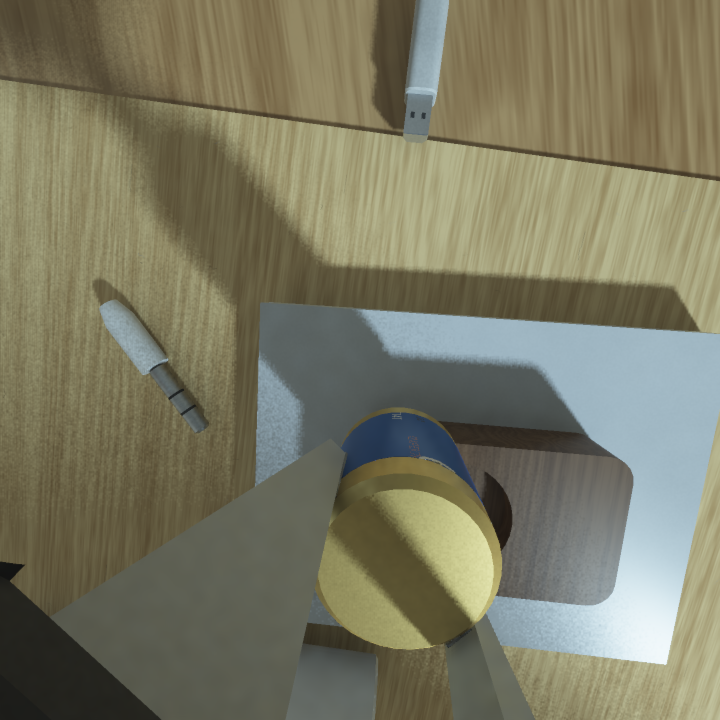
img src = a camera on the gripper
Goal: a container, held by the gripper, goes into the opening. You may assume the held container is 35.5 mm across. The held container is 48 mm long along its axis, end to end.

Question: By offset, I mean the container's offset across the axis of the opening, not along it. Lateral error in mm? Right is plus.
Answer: -12.3 mm

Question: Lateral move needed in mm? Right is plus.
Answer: 12.3 mm

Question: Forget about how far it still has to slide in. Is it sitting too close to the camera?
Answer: Yes

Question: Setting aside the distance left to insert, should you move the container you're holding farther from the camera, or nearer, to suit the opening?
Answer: Farther

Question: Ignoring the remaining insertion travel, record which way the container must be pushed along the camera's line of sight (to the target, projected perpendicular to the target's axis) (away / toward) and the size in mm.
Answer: Away, 20.1 mm
